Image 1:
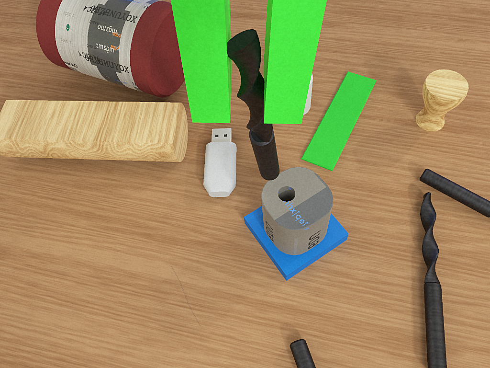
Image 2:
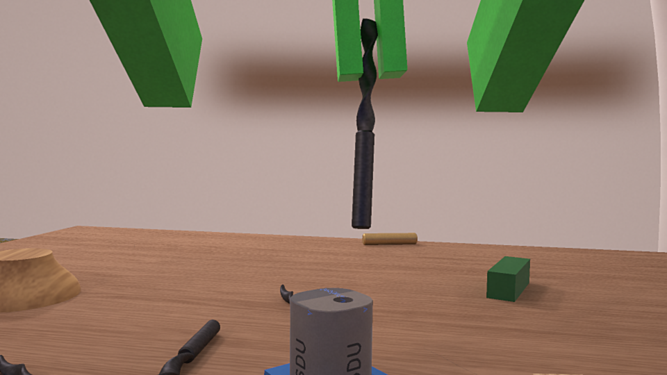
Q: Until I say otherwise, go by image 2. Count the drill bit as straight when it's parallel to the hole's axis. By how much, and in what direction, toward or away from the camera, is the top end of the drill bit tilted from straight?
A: 14° away from the camera

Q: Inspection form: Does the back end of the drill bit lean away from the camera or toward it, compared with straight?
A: The back end leans 14° away from the camera.

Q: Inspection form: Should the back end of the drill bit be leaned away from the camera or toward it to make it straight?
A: The back end should be leaned 14° toward the camera.

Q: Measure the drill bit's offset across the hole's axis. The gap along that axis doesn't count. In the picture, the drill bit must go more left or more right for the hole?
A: More left

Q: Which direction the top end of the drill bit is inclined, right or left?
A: It is inclined to the right.

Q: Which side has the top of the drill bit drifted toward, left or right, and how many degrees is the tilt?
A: Right, 2°

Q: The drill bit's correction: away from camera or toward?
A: Toward the camera.

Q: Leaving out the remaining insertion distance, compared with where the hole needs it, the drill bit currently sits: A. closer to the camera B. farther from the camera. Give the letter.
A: B

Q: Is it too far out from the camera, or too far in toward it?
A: Too far out from the camera, 5.3 mm.
